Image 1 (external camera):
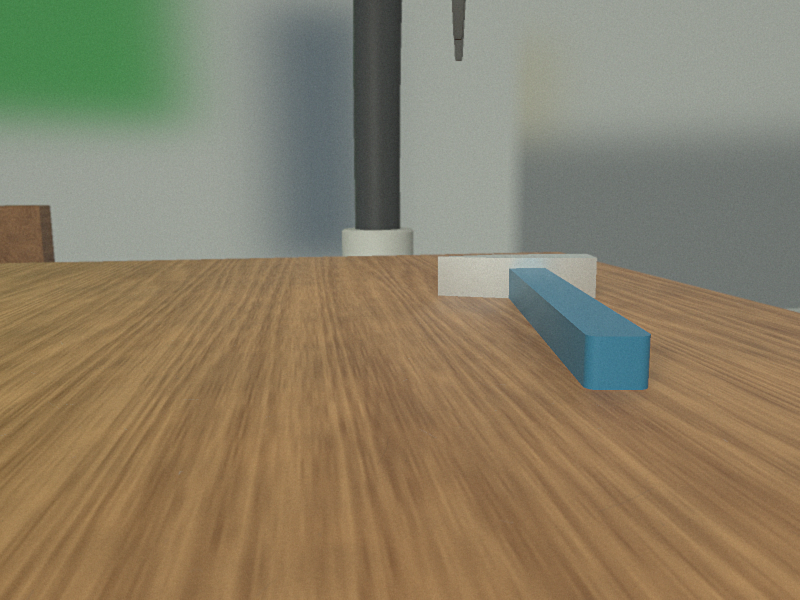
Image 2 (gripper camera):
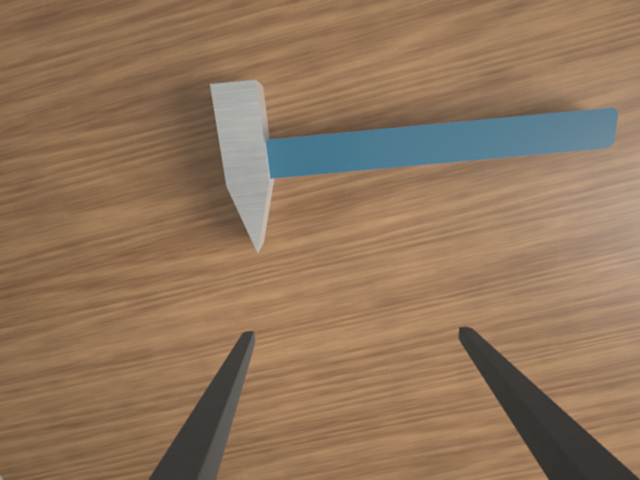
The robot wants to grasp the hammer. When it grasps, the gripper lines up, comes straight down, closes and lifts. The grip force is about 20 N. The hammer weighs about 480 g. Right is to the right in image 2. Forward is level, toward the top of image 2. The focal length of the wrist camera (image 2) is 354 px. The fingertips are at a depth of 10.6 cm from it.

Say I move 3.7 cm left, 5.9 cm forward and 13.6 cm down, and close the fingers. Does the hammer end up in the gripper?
No
